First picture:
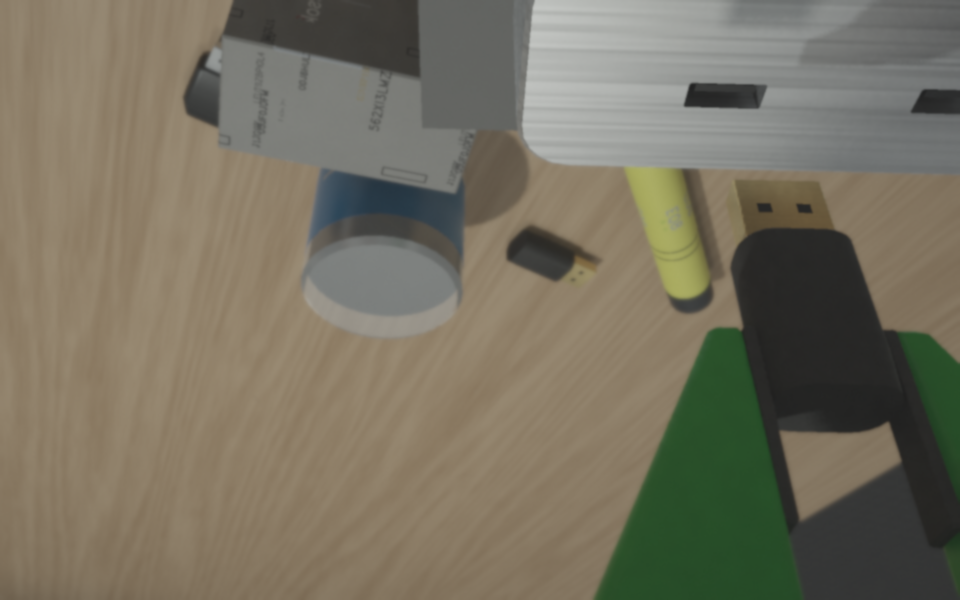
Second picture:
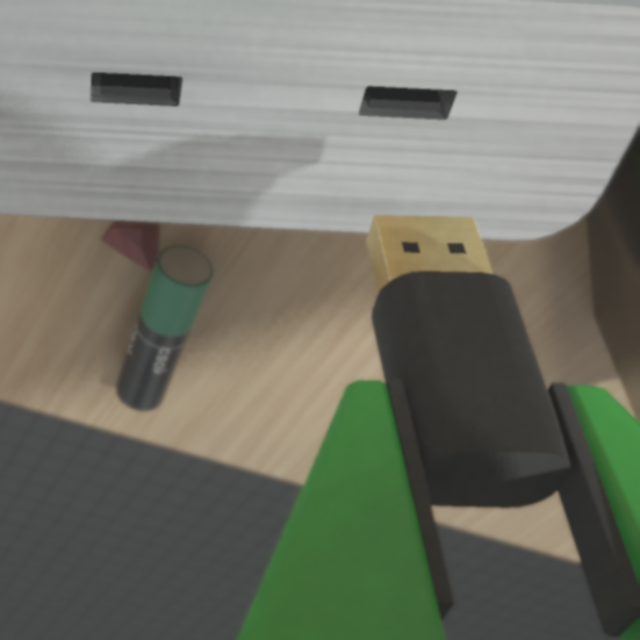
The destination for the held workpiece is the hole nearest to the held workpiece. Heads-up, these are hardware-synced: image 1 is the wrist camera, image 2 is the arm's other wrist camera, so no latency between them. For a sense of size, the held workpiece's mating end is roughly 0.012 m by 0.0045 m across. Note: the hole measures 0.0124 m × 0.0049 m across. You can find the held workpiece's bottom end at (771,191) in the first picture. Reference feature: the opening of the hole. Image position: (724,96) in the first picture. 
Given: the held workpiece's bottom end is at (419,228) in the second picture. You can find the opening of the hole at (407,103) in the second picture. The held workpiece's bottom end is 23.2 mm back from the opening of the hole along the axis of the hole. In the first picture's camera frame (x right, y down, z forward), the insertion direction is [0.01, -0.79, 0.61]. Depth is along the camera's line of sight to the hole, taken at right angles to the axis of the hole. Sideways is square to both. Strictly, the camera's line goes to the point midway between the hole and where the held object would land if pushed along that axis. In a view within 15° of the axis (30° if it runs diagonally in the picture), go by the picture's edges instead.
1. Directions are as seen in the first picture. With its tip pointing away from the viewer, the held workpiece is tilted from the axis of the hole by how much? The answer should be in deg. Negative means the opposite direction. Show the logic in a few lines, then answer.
If it were straight, the held workpiece would be seen about 48° from end-on
It's seen about 45° from end-on
Its rear end leans 48 - 45 = 3° toward the viewer, so its tip points away from the viewer
Answer: +3

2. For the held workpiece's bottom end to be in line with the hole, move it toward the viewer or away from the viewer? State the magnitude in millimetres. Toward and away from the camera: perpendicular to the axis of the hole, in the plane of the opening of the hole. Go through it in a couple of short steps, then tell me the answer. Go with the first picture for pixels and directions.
The first picture: tip at (771,191), hole at (724,96)
The second picture: tip at (419,228), hole at (407,103)
Let g be the gap along the axis, d the offset away from the first picture's camera, and s the offset to the right in the first picture
s ≈ 2.7 mm
In the first picture it looks 14.5 mm out along the axis: 0.66 g + 0.75 d - 0.01 s = 14.5
In the second picture it looks 14.7 mm out along the axis: 0.6 g - 0.8 d - 0.03 s = 14.7
Solving: g = 23.2 mm, d = -1.1 mm
Answer: Away, 1.1 mm

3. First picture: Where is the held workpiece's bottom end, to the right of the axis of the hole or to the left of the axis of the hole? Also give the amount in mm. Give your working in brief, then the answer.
Tip at (771,191), hole at (724,96)
Gap along the axis ≈ 23.2 mm
Pushed straight in, it lands at (741,86)
Its miss has a component of 18.5 px to the right
Scale that way ≈ 6.75 px/mm
Offset = 18.5 / 6.75 = 2.7 mm
Answer: Right, 2.7 mm

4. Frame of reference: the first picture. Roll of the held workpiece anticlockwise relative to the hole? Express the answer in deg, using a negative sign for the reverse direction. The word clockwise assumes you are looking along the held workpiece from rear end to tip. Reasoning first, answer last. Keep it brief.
Across its tip, its midline runs from (728,190) to (814,192)
Matched to the hole, that would run from (728,189) to (814,192)
So it's rolled about 1° anticlockwise
Answer: +1

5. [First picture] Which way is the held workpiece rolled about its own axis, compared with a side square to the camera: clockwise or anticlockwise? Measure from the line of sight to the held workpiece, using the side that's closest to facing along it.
Clockwise

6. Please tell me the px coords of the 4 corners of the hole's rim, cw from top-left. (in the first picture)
(689,82), (768,84), (759,109), (682,107)

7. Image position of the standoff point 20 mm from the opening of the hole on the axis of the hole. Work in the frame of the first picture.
(748,185)

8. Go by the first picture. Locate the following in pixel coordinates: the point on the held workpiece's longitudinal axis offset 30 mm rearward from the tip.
(821,366)

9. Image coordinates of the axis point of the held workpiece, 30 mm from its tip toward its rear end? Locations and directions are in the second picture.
(475,431)

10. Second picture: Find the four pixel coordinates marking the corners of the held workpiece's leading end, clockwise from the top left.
(373,213), (474,215), (463,242), (365,240)

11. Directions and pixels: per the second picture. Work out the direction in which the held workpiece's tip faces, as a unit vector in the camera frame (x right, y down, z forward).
[0.03, -0.77, 0.64]

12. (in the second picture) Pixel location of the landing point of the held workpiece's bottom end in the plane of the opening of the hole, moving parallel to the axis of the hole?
(388,114)
